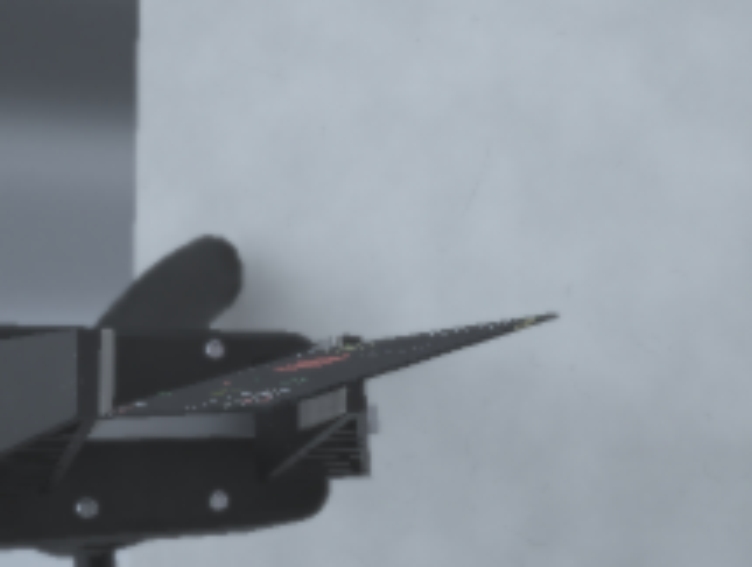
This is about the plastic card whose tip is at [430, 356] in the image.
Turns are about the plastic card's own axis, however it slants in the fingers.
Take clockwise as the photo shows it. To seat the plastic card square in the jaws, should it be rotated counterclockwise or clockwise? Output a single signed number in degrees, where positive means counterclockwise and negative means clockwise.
-16
